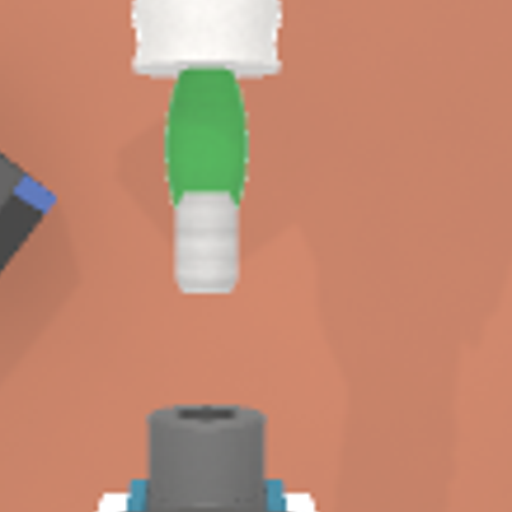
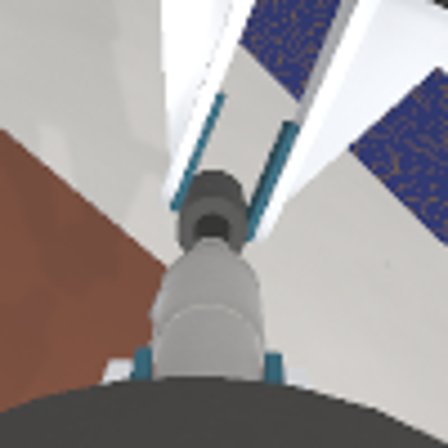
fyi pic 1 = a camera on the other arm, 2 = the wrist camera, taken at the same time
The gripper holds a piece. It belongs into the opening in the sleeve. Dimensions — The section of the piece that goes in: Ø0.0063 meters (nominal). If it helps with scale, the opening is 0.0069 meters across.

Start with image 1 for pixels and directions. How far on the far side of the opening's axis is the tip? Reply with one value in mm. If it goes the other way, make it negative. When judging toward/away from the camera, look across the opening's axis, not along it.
0
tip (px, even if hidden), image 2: (211,252)
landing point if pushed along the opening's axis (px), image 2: (212,232)
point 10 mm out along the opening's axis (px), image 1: (206,321)
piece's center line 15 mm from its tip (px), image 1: (206,145)
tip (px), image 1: (206,292)
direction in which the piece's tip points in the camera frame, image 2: [0.04, -0.33, 0.94]
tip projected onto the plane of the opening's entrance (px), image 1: (206,414)
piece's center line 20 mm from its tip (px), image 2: (210,290)
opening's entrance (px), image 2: (212,232)
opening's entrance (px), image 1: (206,414)
